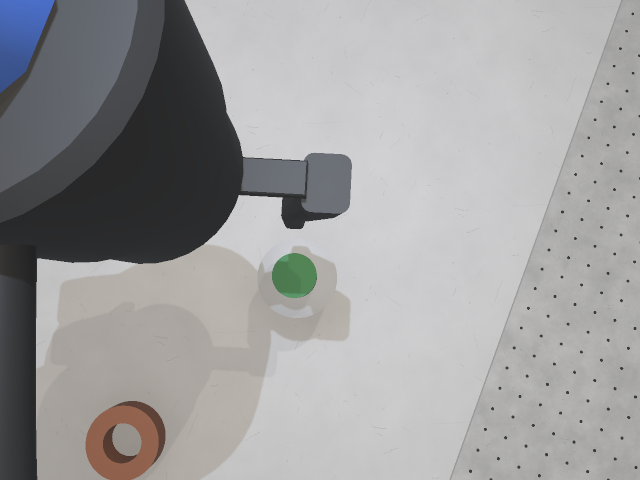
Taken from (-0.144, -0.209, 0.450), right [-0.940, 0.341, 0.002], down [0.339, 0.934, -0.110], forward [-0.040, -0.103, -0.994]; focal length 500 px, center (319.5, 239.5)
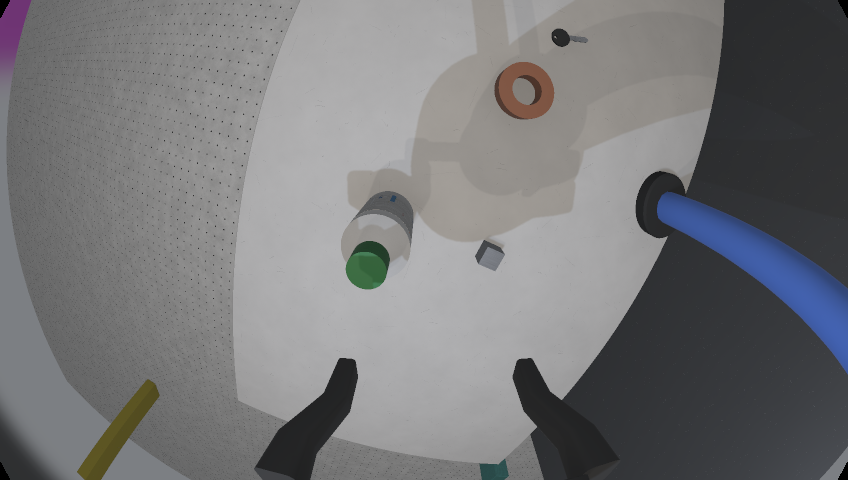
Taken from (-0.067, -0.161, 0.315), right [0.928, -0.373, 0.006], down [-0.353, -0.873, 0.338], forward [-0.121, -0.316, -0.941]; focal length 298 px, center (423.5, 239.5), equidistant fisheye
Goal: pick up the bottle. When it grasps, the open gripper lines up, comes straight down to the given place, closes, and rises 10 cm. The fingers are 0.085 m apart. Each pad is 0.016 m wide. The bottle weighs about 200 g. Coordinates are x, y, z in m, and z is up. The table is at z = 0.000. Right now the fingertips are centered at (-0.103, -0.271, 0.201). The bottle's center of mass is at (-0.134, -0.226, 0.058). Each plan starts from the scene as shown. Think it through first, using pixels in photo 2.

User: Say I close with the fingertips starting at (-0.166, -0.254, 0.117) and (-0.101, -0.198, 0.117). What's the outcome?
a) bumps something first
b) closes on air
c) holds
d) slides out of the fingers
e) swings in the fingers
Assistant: Open fingertips: (350, 301) and (395, 207)
Their height above the table: 0.117 m
Way in: clear.
The fingers overlap it by 0.022 m from their tips.
Width at the pads: 0.027 m
Once gripped, the pads press on it head-on.
Weight: about 200 g
Center of mass: (381, 232), 0.001 m horizontally from the middle of where it's gripped
The pads can hold that.
Answer: c

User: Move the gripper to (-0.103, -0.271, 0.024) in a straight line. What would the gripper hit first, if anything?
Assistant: Path of the gripper's tip: (436, 372) to (429, 249)
Height above the table: 0.201 m to 0.024 m
After 0.096 m, a finger hits the bottle at (372, 277).
Answer: The bottle

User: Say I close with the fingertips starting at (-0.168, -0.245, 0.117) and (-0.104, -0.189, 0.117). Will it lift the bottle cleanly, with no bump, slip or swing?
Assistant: Open fingertips: (342, 292) and (387, 196)
Their height above the table: 0.117 m
Way in: clear.
The fingers overlap it by 0.022 m from their tips.
Width at the pads: 0.028 m
Once gripped, the pads press on it about 15° from head-on.
Weight: about 200 g
Center of mass: (381, 232), 0.008 m horizontally from the middle of where it's gripped
The pads can hold that.
Answer: Yes.
